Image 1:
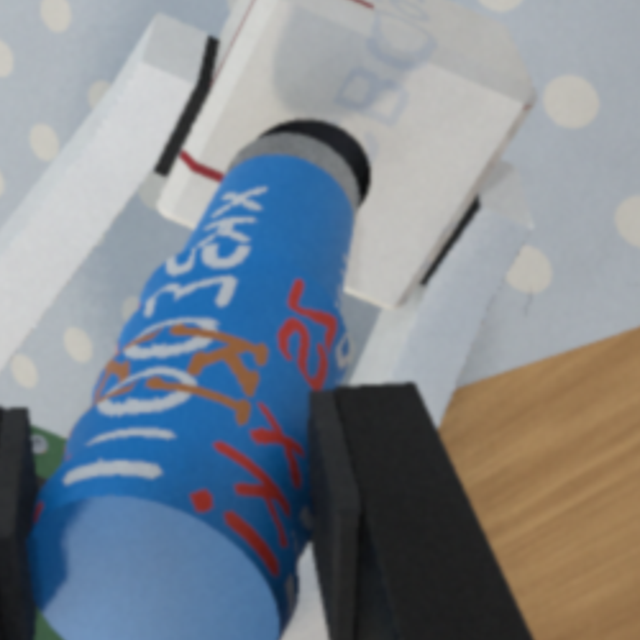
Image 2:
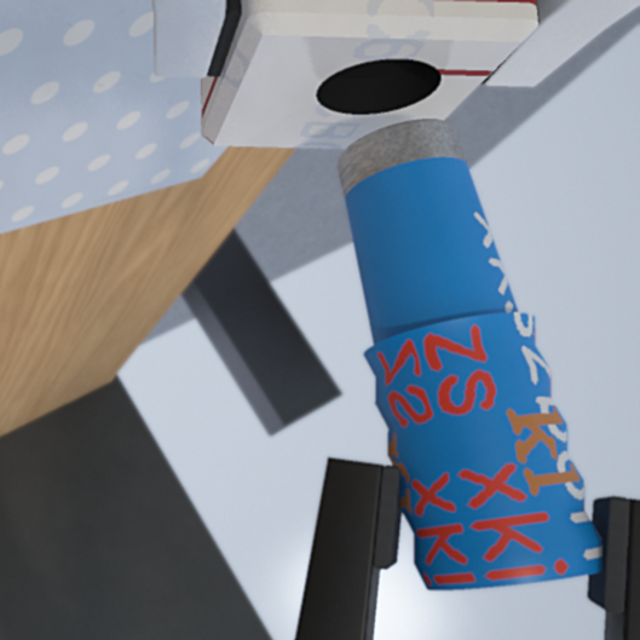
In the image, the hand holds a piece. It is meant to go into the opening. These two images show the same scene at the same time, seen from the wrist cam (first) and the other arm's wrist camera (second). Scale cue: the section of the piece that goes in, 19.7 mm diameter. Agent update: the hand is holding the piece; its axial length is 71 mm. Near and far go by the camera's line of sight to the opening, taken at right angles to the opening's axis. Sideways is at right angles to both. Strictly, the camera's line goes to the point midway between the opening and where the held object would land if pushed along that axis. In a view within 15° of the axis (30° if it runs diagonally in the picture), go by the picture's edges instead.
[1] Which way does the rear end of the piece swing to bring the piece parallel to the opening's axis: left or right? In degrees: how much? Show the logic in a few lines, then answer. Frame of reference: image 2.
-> Leading end at (394, 147)
50 mm back along its center line: (473, 438)
If it were straight, that would be at (412, 443)
The difference has a component of 61.0 px right
At about 7.01 px/mm, that's 61.0 / 7.01 = 8.7 mm
Its rear end leans asin(8.7 / 50) = 10° that way, so its leading end points left
=> left, 10°
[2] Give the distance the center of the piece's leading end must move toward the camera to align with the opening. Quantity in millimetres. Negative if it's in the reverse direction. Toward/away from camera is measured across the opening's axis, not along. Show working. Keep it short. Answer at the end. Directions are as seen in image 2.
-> Image 2: leading end at (394, 147), opening at (377, 88)
Image 1: leading end at (292, 190), opening at (305, 176)
Let g be the gap along the axis, d the offset away from image 2's camera, and s the offset to the right in image 2
s ≈ 2.2 mm
In image 2 it looks 10.1 mm out along the axis: 0.9 g + 0.44 d = 10.1
In image 1 it looks 2.1 mm out along the axis: 0.5 g - 0.86 d - 0.06 s = 2.1
Solving: g = 9.7 mm, d = 3.1 mm
=> 3.1
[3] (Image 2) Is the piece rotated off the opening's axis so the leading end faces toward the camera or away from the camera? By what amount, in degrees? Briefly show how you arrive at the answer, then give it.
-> If it were straight, the piece would be seen about 67° from end-on
It's seen about 67° from end-on
Its rear end leans 67 - 67 = 0°
=> 0°
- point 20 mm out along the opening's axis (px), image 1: (306, 249)
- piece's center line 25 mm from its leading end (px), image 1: (256, 291)
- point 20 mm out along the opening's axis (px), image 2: (383, 200)
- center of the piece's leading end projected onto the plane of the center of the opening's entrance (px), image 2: (391, 94)
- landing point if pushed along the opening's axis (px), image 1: (292, 157)
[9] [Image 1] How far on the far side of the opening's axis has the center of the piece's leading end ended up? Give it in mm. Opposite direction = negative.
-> -3.2
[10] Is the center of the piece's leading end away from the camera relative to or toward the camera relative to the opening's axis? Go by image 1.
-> toward
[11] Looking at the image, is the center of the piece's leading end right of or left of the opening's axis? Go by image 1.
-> left
